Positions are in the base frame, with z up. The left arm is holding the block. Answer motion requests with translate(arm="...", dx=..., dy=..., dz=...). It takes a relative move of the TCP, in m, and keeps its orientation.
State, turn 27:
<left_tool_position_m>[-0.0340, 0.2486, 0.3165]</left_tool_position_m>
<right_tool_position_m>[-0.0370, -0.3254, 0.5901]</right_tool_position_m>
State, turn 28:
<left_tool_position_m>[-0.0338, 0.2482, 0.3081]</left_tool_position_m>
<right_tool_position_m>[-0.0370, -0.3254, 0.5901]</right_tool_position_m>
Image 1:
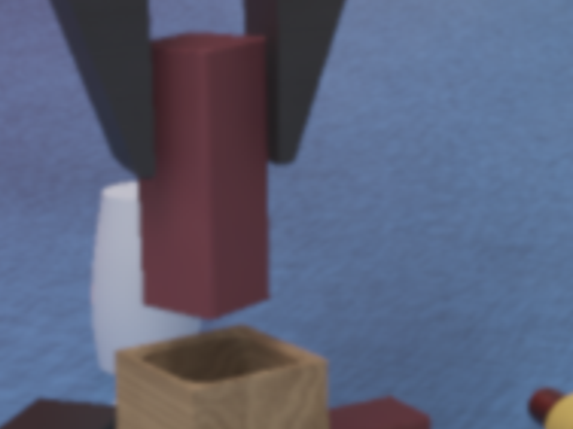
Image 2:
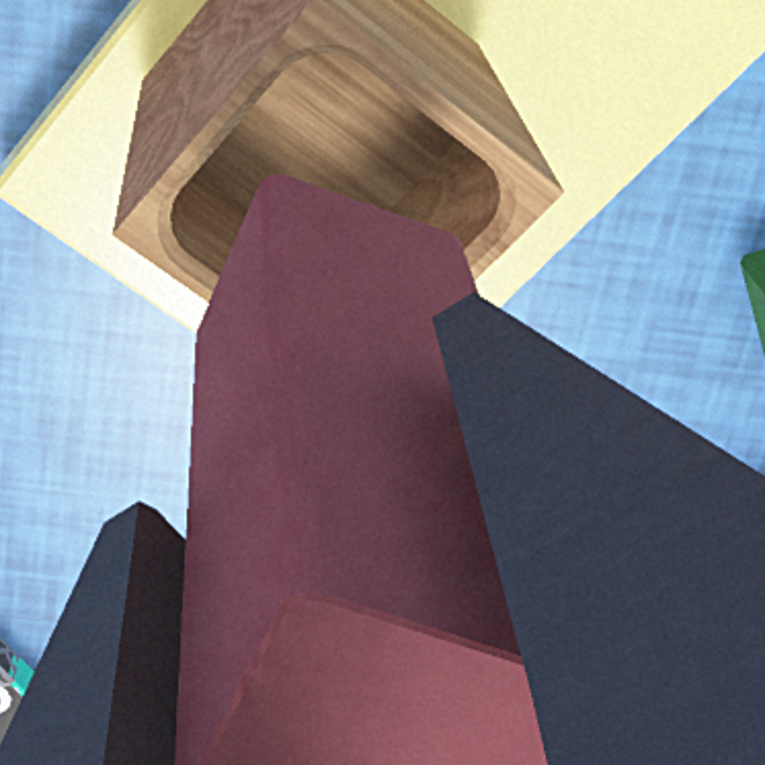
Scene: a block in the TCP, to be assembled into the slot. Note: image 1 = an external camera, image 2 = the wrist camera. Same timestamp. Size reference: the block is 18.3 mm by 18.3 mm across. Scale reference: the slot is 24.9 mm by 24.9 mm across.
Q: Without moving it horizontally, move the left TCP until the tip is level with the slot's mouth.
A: translate(arm="left", dx=0.0000, dy=0.0000, dz=-0.0111)
